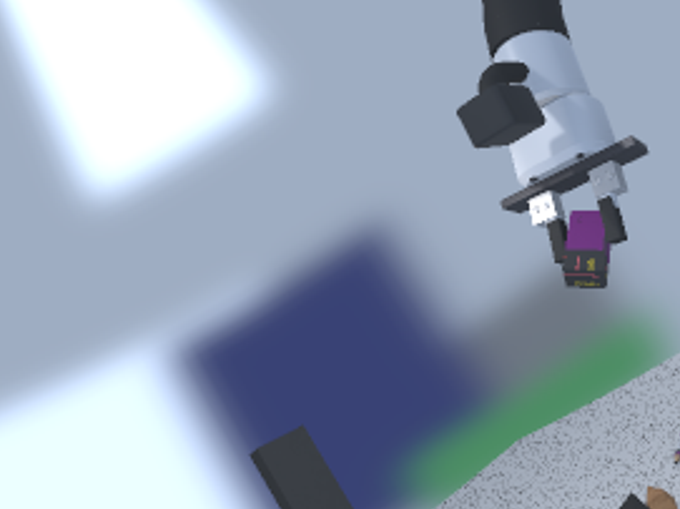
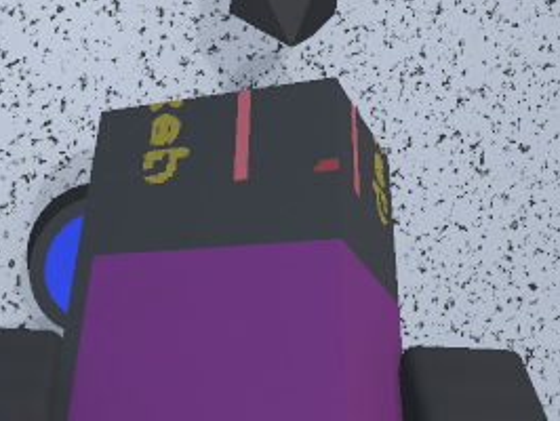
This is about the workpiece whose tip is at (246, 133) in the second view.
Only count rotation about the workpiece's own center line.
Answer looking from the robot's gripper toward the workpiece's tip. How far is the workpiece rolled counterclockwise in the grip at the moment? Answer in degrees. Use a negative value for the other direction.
26
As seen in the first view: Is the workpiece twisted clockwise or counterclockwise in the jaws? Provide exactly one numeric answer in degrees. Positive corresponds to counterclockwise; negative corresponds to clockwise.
-26
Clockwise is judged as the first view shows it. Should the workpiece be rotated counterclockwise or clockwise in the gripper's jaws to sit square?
counterclockwise
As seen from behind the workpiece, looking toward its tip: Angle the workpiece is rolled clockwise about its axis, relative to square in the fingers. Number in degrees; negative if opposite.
-26
